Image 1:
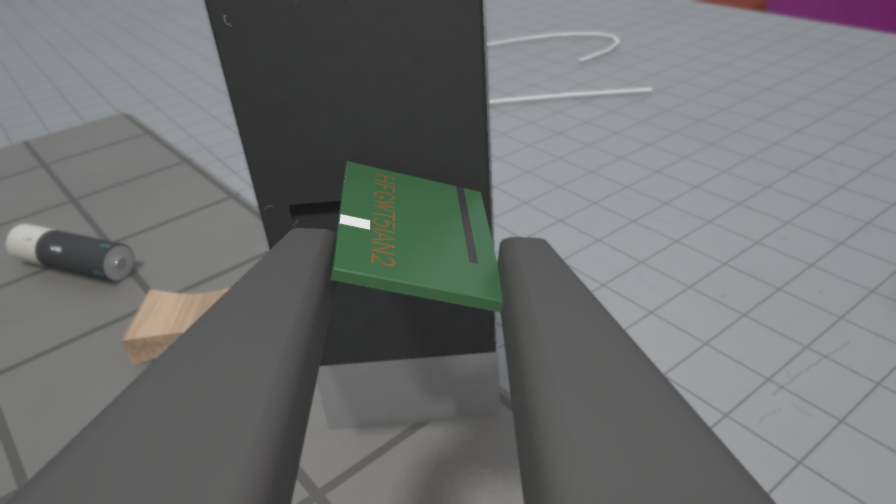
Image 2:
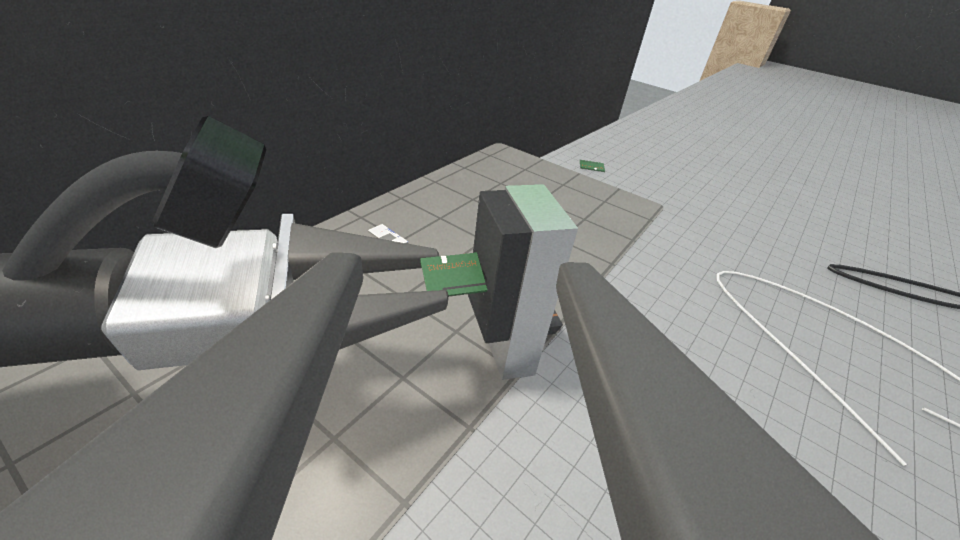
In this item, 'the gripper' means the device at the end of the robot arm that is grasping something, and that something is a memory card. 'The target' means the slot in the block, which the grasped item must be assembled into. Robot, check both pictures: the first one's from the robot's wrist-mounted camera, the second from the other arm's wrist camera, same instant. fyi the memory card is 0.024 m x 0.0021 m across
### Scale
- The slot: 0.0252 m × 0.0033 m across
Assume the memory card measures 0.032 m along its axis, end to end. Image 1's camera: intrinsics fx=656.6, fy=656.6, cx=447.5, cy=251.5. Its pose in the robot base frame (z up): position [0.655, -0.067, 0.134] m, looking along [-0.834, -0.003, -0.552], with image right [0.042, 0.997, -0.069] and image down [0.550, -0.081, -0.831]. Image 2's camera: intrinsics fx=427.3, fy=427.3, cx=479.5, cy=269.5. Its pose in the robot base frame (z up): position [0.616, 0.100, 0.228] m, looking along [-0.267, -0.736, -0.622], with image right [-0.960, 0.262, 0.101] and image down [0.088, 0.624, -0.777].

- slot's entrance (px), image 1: (358, 207)
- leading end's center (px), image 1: (413, 181)
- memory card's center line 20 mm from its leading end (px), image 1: (417, 243)
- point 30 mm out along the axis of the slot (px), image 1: (343, 308)
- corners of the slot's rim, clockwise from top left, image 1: (288, 204), (425, 193), (427, 209), (291, 220)
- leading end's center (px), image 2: (481, 271)
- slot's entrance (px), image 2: (480, 267)
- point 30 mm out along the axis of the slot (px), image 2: (429, 271)
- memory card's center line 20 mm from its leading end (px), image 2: (446, 275)
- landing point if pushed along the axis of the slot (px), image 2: (487, 271)
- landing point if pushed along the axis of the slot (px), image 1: (413, 173)
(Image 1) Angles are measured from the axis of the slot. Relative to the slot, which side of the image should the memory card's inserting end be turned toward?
Right
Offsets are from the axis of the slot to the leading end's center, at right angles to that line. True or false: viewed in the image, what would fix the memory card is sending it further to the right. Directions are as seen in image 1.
False
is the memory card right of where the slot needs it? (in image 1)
yes
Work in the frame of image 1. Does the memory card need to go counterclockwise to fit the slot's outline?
Yes
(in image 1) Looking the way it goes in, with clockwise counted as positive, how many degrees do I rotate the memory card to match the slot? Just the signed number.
-20
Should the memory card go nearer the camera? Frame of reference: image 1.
No
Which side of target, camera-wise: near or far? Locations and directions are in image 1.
Near.
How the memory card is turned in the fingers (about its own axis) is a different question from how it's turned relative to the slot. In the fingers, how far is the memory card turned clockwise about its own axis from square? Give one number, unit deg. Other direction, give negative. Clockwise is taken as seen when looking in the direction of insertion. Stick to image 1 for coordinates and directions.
13
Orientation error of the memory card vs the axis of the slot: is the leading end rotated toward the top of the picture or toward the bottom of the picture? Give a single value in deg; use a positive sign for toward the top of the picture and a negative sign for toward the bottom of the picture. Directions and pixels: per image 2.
1
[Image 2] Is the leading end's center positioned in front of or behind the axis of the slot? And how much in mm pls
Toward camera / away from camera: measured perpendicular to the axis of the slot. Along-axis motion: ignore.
12.0 mm in front
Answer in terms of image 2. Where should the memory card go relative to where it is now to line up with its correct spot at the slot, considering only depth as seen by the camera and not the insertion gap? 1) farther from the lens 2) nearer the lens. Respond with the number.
1
